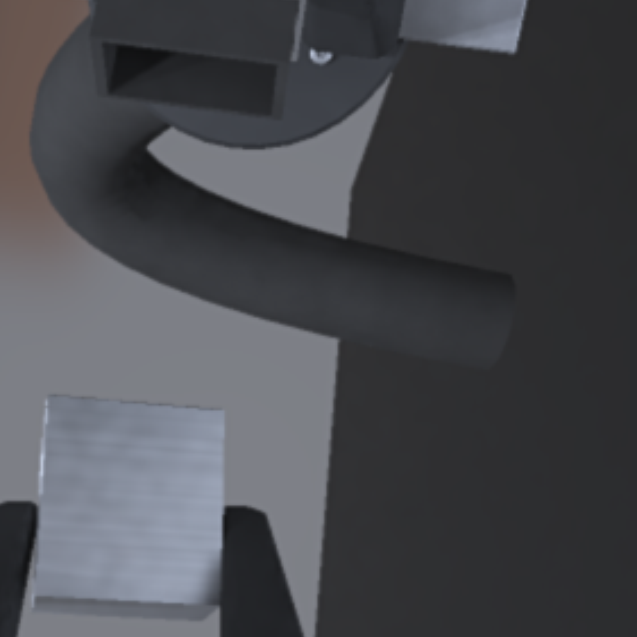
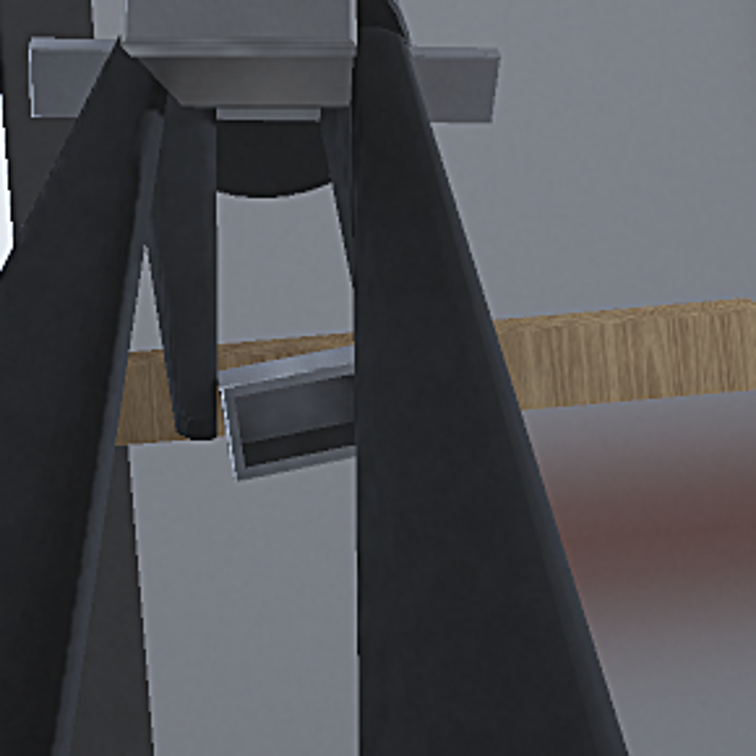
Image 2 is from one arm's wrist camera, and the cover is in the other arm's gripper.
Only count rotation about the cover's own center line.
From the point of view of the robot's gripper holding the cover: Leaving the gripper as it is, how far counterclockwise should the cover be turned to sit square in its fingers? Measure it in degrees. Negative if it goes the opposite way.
+10
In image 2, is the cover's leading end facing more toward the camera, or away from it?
toward
